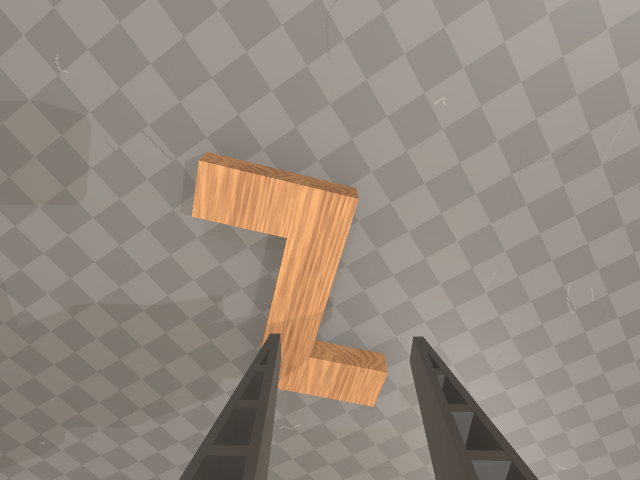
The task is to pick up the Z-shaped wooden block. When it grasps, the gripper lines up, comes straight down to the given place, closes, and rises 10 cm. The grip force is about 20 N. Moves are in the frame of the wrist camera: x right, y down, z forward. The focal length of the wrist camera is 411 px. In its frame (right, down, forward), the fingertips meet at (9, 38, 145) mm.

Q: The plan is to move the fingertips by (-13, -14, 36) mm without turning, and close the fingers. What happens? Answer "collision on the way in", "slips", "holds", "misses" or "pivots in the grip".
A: holds

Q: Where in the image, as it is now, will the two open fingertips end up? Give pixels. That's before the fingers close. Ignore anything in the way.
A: (258, 294) and (363, 296)

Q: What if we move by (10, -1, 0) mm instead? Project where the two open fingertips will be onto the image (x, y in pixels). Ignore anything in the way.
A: (309, 342) and (439, 345)

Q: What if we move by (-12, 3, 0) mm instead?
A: (246, 355) and (376, 357)
